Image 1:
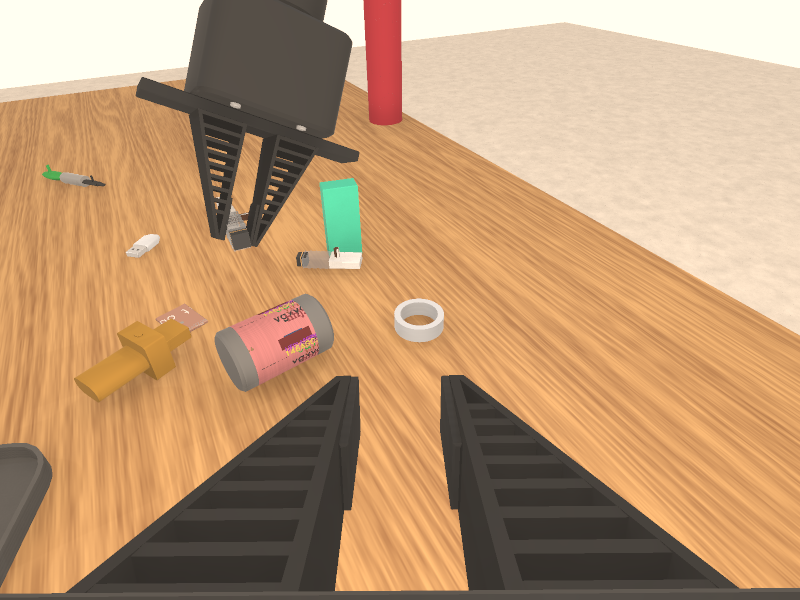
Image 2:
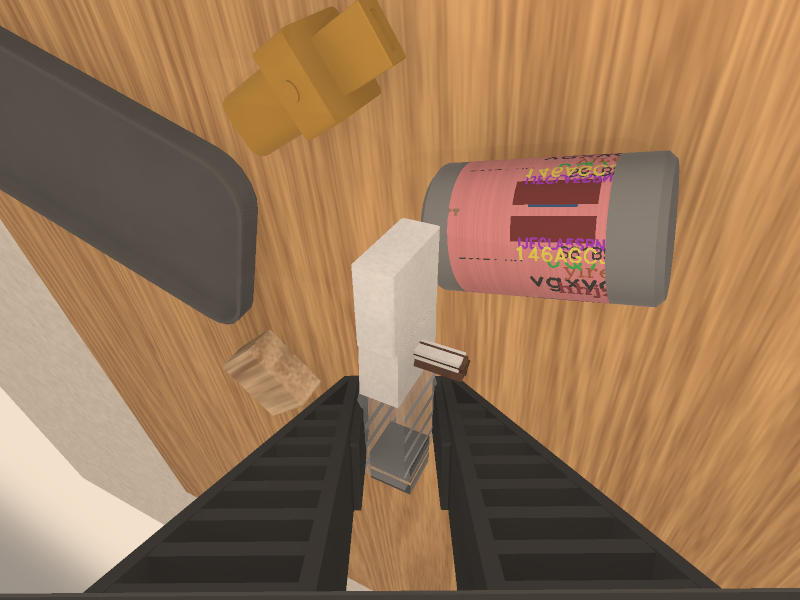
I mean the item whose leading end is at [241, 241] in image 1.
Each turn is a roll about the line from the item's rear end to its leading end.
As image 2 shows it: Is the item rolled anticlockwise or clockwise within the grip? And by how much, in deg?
clockwise, 27°
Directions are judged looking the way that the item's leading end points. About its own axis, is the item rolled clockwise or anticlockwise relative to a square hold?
clockwise
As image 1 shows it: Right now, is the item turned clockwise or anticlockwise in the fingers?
anticlockwise
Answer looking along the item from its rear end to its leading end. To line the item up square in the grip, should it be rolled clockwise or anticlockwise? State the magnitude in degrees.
anticlockwise, 27°
